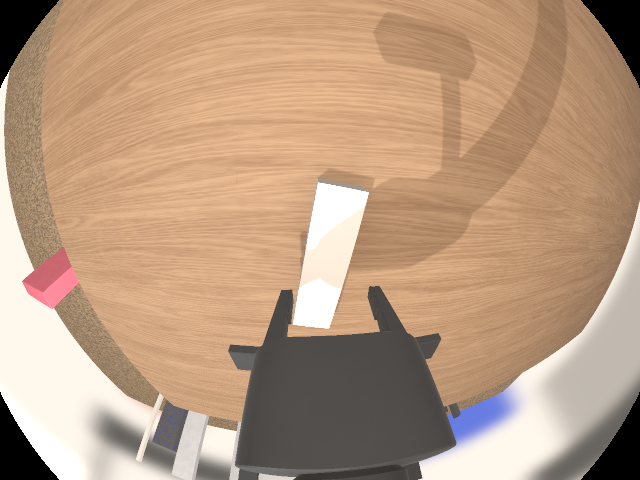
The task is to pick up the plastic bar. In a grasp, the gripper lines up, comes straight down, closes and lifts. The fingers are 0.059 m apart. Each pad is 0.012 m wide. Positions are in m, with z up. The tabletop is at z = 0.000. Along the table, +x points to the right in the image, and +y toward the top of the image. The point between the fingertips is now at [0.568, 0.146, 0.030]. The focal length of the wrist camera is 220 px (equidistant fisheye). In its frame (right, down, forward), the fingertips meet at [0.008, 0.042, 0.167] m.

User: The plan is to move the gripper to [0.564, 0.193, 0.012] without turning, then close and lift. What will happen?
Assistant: It's held firmly, and lifts cleanly.

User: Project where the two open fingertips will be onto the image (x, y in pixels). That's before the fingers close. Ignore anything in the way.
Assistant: [286, 229] and [364, 227]

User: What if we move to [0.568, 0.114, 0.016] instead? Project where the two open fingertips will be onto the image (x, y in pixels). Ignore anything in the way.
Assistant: [296, 311] and [360, 308]
